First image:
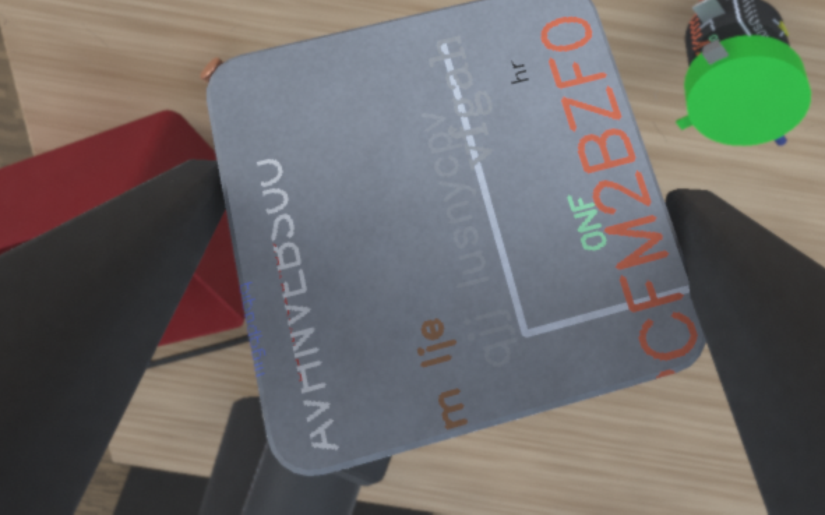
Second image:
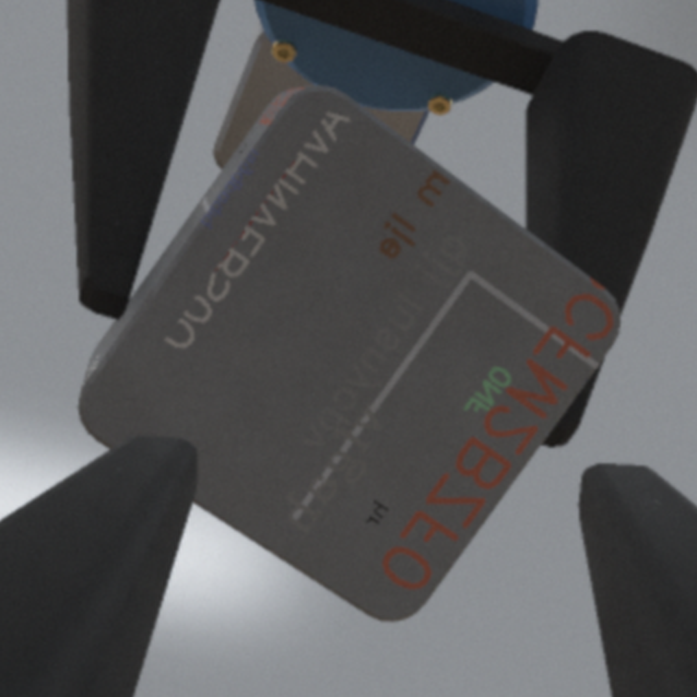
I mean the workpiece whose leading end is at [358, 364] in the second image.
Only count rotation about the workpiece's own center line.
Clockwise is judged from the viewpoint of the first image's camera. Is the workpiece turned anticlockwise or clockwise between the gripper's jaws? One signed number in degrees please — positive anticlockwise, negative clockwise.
18
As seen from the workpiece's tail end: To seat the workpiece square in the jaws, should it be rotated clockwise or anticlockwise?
Clockwise
